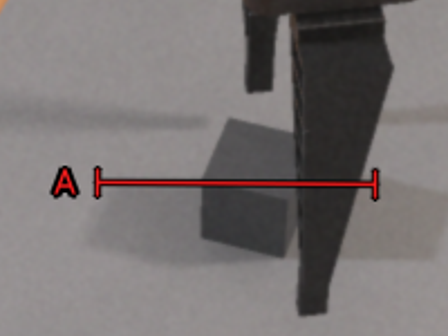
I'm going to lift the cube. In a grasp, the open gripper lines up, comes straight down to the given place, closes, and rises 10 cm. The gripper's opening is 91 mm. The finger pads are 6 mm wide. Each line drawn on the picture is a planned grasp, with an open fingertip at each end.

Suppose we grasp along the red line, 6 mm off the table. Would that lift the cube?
Yes
